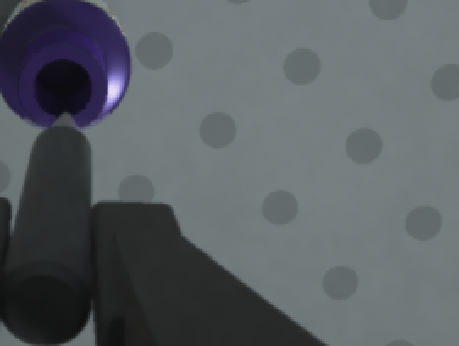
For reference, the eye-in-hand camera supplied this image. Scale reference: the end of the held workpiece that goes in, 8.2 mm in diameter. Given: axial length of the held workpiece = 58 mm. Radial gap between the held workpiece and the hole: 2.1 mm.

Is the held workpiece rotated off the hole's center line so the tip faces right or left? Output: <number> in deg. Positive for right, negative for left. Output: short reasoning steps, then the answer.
Tip at [66, 116]
50 mm back along its center line: [48, 264]
If it were straight, that would be at [68, 250]
The difference has a component of 19.7 px left
At about 9.36 px/mm, that's 19.7 / 9.36 = 2.1 mm
Its back end leans asin(2.1 / 50) = 2° that way, so its tip points right
So: 2

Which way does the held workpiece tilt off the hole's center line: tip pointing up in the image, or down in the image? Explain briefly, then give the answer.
Tip at [66, 116]
50 mm back along its center line: [48, 264]
If it were straight, that would be at [68, 250]
The difference has a component of 14.1 px down in the image
At about 8.85 px/mm, that's 14.1 / 8.85 = 1.6 mm
Its back end leans asin(1.6 / 50) = 2° that way, so its tip points up in the image
So: Up
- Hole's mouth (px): [62, 88]
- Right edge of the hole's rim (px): [92, 88]
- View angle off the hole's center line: 14 degrees
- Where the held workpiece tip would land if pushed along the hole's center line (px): [65, 83]
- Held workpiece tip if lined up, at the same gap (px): [62, 122]
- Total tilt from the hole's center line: 3 degrees
